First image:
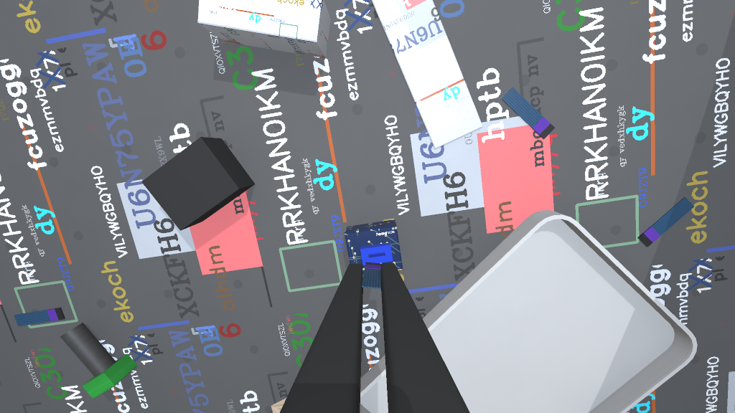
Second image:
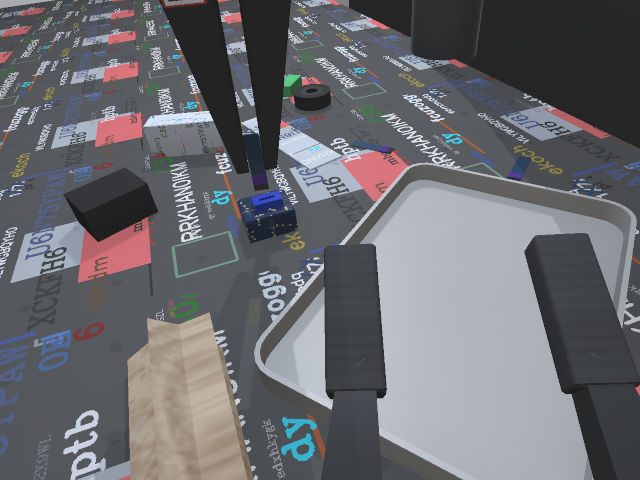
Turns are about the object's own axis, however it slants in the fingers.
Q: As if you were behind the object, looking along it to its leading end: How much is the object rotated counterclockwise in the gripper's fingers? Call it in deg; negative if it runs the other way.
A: -5
